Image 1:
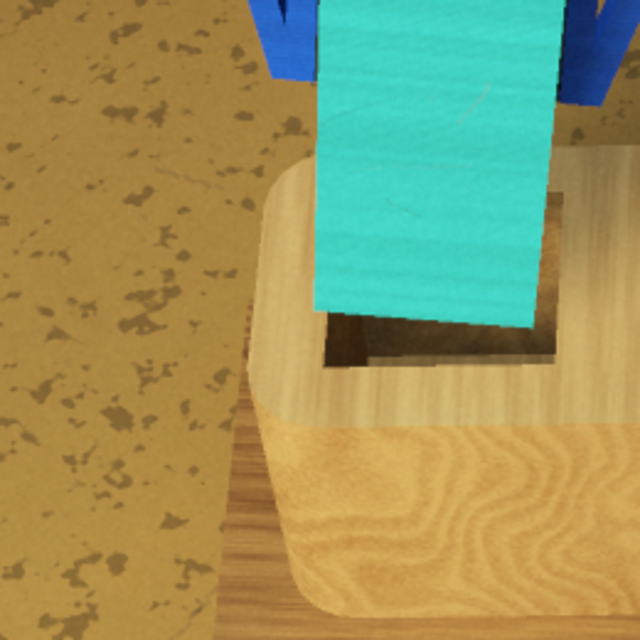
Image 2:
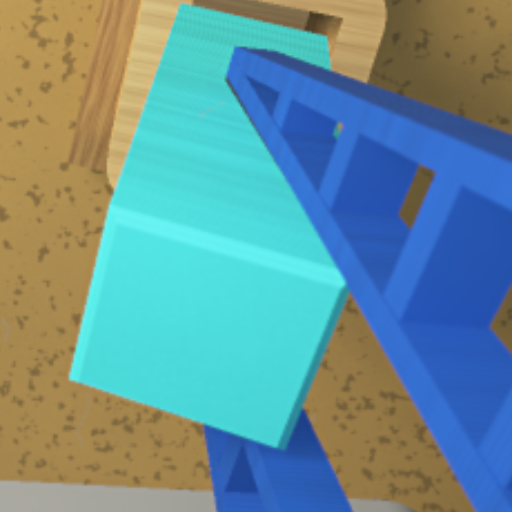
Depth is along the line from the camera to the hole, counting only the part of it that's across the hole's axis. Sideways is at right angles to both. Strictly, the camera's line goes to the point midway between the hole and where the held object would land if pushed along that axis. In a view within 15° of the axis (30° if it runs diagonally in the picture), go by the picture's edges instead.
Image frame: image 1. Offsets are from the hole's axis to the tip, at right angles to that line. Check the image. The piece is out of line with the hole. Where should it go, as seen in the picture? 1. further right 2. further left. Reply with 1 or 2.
1

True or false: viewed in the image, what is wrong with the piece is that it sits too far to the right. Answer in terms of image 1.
False

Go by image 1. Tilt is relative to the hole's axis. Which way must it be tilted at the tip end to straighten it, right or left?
right

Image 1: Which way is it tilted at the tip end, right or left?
left

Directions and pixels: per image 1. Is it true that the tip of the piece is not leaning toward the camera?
Yes

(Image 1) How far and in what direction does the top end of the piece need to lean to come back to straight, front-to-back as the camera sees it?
6.6° away from the camera

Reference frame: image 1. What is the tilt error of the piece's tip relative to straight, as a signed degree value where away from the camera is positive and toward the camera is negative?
+6.6°

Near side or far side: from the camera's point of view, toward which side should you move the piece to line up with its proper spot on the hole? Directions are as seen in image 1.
Far side

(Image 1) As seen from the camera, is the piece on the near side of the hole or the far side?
near

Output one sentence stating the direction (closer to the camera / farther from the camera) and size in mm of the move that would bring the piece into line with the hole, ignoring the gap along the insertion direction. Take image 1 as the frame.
Move it 3.8 mm farther from the camera.
